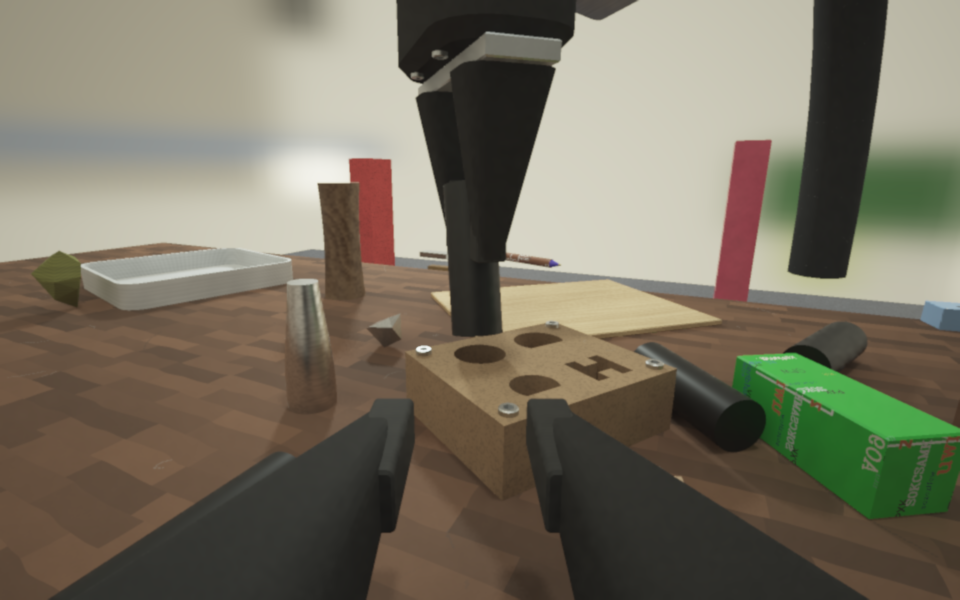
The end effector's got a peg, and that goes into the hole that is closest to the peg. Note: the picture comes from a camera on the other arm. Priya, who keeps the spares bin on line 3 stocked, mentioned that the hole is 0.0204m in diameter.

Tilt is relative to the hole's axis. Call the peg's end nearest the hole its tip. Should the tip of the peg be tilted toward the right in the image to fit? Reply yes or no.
no

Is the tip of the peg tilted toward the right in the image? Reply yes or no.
yes

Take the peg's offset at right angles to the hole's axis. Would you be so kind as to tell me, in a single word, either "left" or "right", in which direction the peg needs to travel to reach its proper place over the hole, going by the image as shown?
right

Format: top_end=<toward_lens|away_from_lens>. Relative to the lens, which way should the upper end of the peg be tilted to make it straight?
top_end=toward_lens

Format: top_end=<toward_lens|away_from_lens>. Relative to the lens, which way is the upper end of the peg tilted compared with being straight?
top_end=away_from_lens

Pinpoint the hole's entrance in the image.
(479, 353)

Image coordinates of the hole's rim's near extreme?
(479, 363)

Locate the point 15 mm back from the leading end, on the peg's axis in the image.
(475, 294)

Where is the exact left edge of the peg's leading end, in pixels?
(452, 334)

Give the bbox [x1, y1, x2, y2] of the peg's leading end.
[452, 329, 502, 336]

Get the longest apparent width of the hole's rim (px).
52 px

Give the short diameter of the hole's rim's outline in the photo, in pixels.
19 px

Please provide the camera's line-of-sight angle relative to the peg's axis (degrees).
83°

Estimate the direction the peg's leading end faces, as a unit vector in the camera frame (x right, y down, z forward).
[0.06, 1.00, 0.05]

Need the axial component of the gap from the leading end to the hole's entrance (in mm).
8.4 mm

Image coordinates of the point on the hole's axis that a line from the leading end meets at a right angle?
(480, 333)

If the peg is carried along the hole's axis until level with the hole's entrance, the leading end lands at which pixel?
(477, 353)
